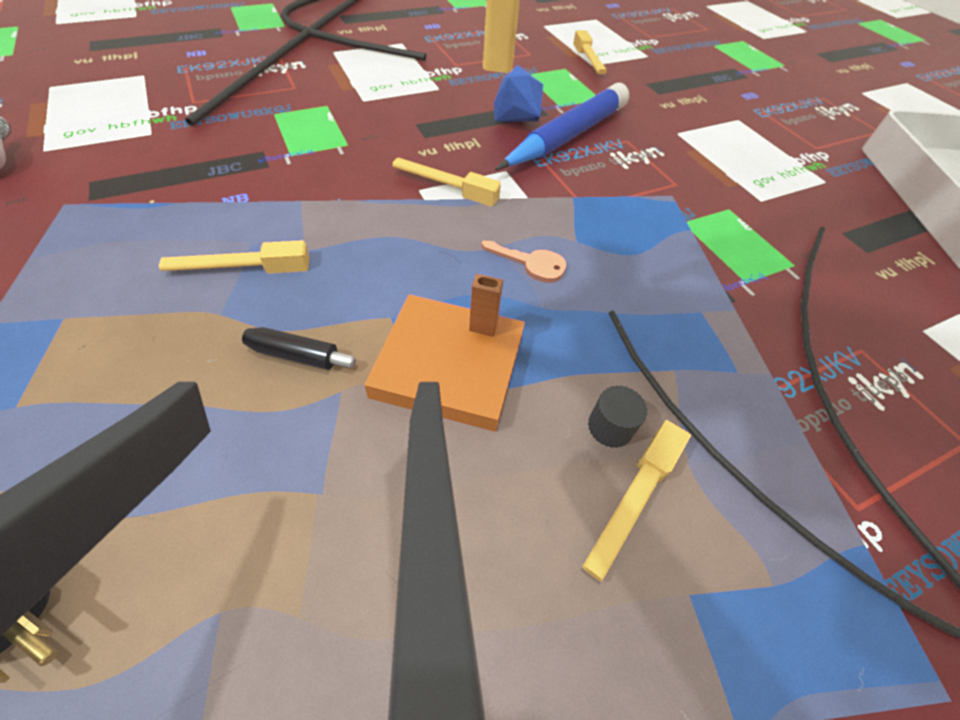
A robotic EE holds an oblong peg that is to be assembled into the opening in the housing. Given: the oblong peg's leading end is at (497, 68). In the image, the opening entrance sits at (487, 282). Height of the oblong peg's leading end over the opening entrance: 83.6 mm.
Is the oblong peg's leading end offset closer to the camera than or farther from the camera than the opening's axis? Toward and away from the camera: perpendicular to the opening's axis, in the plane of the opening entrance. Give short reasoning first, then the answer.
Tip at (497, 68), opening at (487, 282)
Gap along the axis ≈ 83.6 mm
Pushed straight in, it lands at (479, 286)
Its miss has a component of 5.4 px closer to the camera
Scale that way ≈ 1.72 px/mm
Offset = 5.4 / 1.72 = 3.1 mm
So: closer
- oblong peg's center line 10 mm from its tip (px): (501, 25)
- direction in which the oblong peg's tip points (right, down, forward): [-0.06, 0.58, 0.81]
